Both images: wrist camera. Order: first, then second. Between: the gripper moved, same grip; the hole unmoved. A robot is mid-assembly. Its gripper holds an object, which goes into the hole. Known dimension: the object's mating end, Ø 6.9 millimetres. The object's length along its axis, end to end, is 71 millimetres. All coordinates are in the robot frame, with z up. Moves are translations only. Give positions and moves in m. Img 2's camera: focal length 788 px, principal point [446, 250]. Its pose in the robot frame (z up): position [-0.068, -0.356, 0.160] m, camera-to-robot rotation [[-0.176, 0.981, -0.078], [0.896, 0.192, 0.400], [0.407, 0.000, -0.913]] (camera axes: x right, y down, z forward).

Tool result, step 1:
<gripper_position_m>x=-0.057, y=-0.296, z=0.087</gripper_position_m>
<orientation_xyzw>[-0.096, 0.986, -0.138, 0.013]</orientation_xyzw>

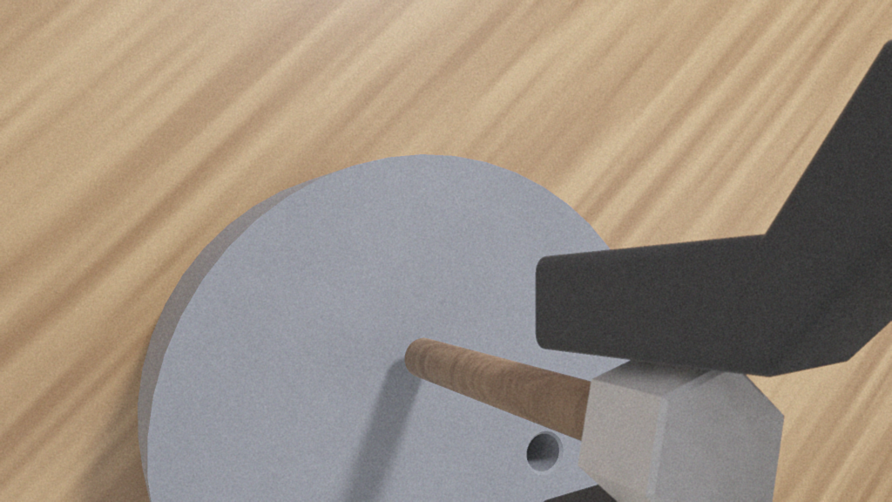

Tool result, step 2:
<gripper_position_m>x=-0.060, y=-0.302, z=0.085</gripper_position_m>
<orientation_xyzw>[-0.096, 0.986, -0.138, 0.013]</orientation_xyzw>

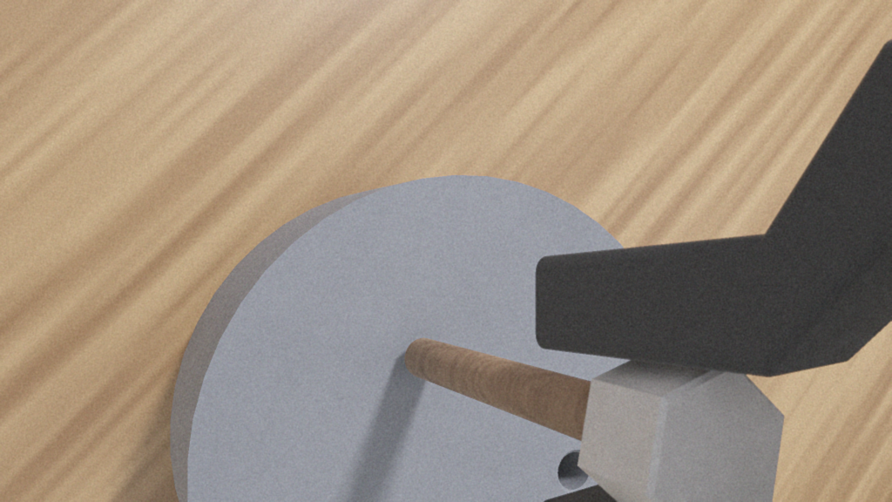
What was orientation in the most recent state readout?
[-0.096, 0.986, -0.138, 0.013]
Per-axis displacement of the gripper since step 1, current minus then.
x=-0.003, y=-0.006, z=-0.002
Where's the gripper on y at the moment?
-0.302 m
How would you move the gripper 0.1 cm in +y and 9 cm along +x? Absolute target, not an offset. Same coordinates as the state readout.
x=0.030, y=-0.301, z=0.085
